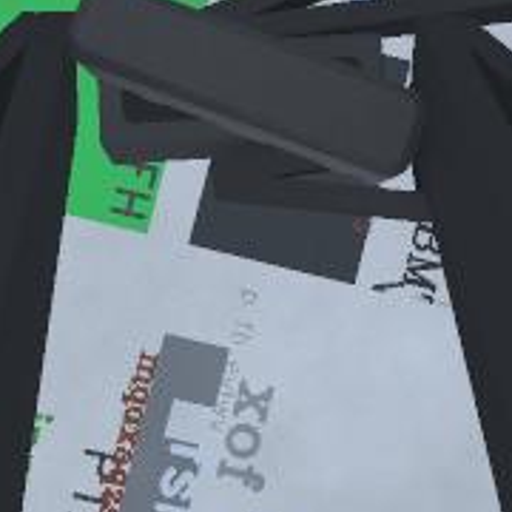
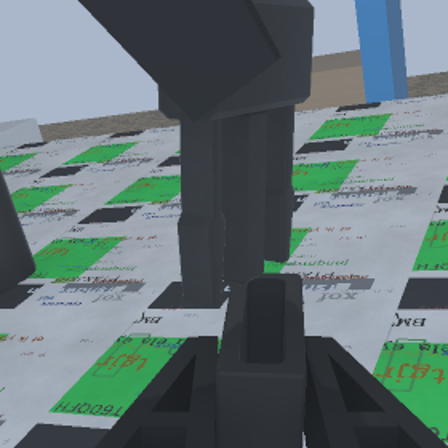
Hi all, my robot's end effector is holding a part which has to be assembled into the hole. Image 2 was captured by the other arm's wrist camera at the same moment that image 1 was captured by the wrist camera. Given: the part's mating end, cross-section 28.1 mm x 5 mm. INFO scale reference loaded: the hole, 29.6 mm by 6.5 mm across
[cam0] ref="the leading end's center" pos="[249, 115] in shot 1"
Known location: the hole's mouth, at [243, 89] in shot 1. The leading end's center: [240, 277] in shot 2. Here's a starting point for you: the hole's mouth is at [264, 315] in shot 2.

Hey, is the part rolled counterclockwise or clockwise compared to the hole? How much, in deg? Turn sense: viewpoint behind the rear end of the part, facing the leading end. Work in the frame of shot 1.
25° clockwise

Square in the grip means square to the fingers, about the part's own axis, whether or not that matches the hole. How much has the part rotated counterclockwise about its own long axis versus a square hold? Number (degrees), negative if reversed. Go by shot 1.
-21

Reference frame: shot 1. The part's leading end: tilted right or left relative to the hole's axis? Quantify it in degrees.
5° right

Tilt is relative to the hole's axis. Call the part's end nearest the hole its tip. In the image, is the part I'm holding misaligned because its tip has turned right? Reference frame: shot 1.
Yes

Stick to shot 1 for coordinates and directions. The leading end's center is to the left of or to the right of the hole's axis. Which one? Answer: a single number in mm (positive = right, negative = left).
0.3

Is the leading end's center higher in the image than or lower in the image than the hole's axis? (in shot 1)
Lower

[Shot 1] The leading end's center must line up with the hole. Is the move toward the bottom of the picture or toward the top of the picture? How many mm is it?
3.7 mm up

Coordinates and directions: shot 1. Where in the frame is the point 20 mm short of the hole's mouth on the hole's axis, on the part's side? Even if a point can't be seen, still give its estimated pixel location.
[255, 67]

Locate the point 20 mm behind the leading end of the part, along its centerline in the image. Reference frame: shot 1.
[247, 96]

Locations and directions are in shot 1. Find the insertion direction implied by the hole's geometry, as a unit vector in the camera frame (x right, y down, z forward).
[-0.06, 0.23, 0.97]

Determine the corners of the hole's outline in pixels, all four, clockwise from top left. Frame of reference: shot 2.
[248, 277], [285, 278], [285, 364], [237, 362]

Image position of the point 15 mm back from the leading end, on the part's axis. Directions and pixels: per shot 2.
[241, 178]

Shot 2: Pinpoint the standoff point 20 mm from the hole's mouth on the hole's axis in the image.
[267, 189]

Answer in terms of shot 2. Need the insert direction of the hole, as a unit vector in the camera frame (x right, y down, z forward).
[0.00, 0.90, 0.45]

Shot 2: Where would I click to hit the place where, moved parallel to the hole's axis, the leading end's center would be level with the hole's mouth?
[240, 315]

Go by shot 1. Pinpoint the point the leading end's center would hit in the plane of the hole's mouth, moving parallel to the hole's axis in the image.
[245, 120]

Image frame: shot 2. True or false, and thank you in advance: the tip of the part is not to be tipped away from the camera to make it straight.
False

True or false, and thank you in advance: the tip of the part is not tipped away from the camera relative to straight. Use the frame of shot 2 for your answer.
True

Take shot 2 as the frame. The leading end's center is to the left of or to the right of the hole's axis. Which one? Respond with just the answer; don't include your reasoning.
Left

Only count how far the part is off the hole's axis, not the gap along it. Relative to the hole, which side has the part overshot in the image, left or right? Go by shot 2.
Left

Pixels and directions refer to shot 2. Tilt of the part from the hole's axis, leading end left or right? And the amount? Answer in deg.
0°
